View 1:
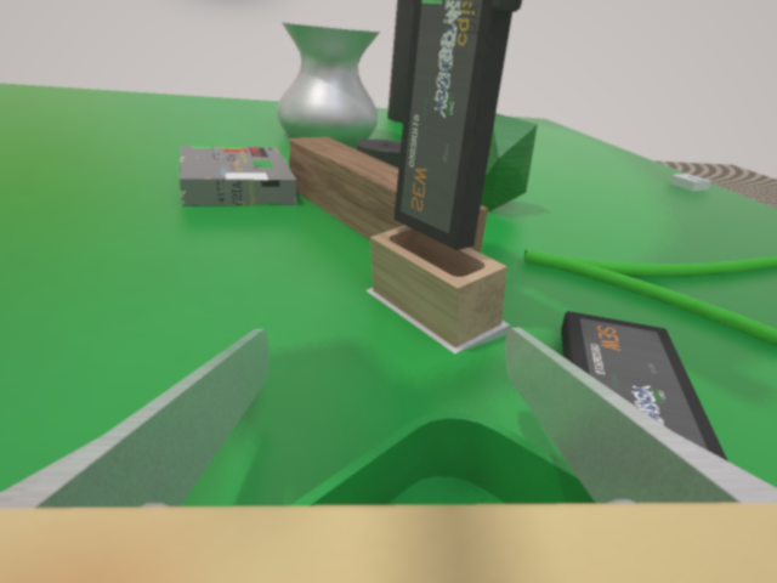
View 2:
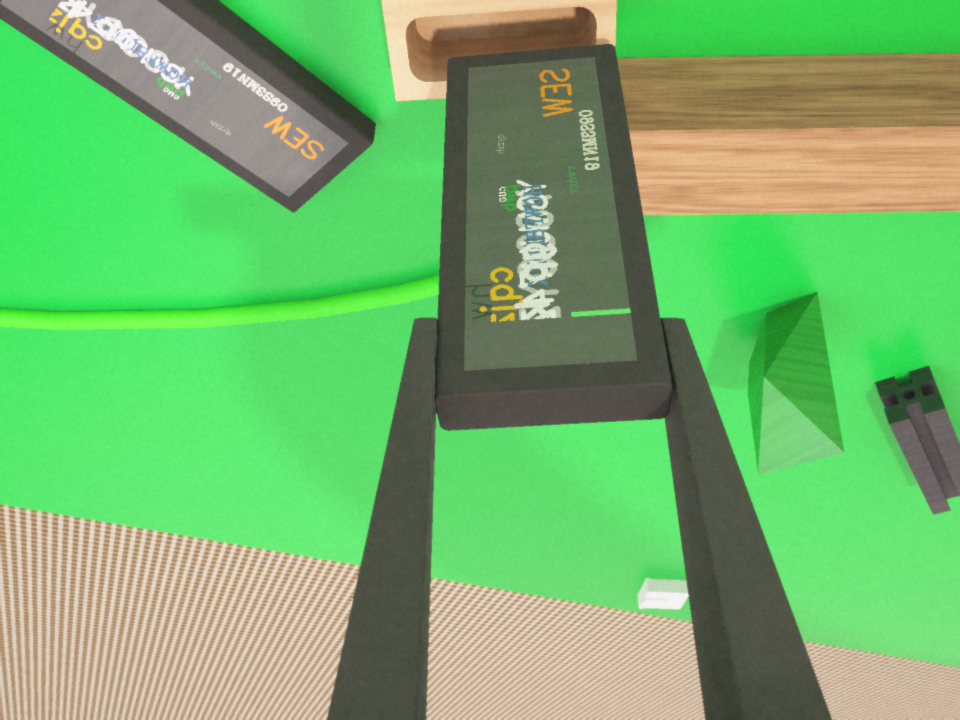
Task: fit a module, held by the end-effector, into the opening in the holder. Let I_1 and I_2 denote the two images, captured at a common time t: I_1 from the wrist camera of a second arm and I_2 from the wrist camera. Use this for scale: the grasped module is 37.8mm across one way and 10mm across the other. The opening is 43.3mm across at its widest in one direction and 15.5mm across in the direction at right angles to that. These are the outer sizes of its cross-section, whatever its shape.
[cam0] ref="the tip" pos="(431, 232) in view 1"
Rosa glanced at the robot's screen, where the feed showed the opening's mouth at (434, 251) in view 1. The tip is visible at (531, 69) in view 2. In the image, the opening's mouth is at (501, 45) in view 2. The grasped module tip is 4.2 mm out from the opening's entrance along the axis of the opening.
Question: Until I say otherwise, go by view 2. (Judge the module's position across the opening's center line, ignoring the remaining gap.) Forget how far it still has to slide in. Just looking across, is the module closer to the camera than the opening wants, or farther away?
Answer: farther away

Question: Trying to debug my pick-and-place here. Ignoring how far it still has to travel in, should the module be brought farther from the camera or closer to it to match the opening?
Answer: Closer

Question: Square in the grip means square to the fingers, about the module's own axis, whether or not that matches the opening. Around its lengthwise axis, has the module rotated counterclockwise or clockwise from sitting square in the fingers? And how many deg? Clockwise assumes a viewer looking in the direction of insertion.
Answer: Counterclockwise, 6 degrees

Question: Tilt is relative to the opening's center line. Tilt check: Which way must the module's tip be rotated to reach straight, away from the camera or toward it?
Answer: The tip must be rotated 9° away from the camera.

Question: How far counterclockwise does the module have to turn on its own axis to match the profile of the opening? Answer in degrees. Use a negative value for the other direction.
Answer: -1
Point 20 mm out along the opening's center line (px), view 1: (435, 201)
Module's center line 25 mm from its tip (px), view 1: (440, 168)
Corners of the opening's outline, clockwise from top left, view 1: (384, 237), (414, 227), (490, 265), (458, 279)
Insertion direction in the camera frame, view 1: [0.03, 0.85, 0.52]
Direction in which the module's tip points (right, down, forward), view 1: [-0.09, 0.90, 0.43]
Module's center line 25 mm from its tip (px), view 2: (535, 137)
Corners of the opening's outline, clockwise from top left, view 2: (403, 18), (597, 5), (596, 72), (411, 83)
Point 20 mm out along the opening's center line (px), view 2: (501, 85)
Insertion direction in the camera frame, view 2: [0.02, -0.68, 0.73]
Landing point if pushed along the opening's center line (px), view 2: (531, 61)
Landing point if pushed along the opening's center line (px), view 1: (431, 242)

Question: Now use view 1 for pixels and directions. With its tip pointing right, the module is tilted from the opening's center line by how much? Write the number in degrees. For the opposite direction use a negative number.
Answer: -6

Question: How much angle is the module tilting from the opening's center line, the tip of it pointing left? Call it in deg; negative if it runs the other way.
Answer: 6
